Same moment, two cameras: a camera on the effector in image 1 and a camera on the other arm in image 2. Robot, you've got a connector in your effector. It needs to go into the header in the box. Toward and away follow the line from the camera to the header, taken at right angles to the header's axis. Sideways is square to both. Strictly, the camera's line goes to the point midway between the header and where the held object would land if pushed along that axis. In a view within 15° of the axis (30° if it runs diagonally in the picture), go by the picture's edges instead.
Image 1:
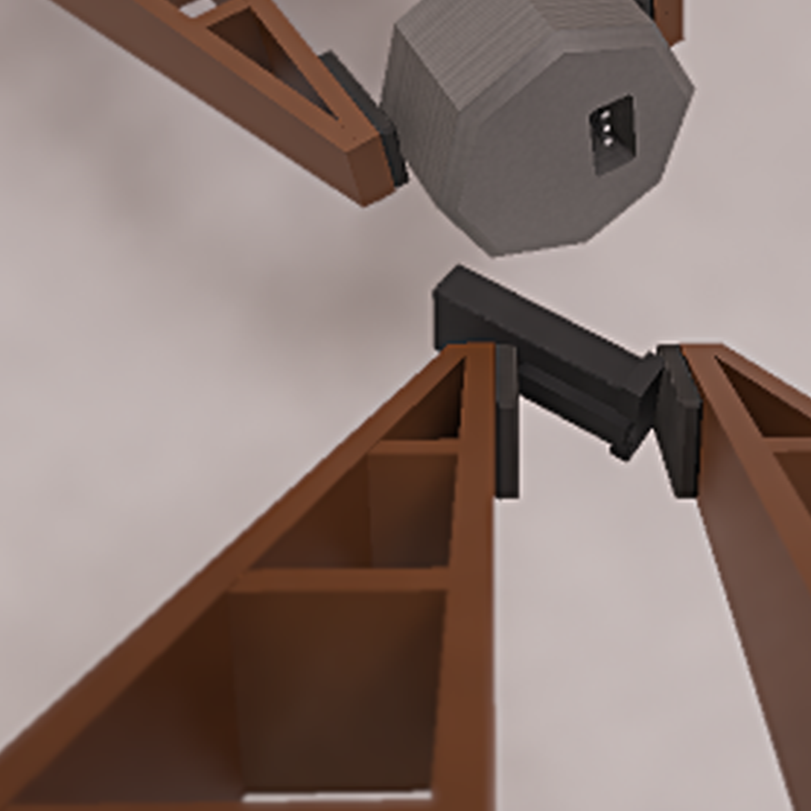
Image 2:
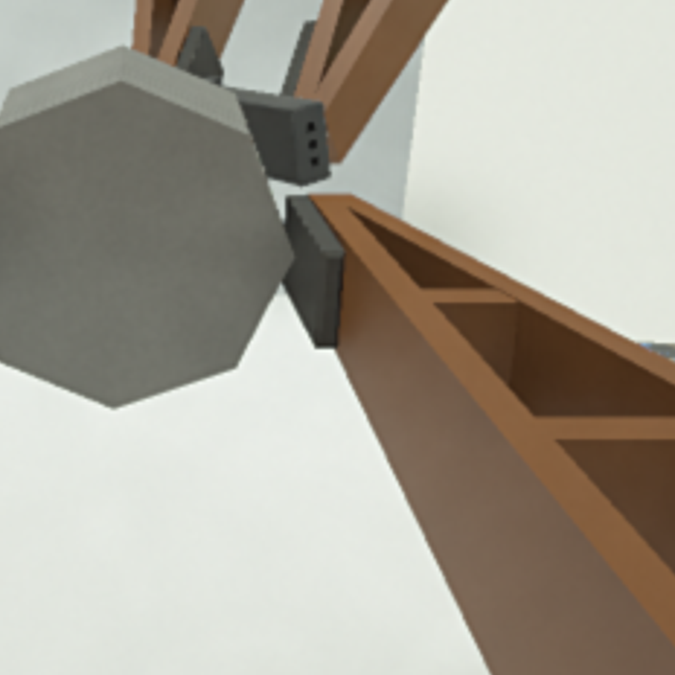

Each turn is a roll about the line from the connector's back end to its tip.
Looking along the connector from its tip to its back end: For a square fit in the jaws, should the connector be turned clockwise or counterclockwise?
clockwise

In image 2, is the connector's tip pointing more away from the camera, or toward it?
toward

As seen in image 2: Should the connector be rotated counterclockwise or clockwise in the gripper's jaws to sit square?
clockwise
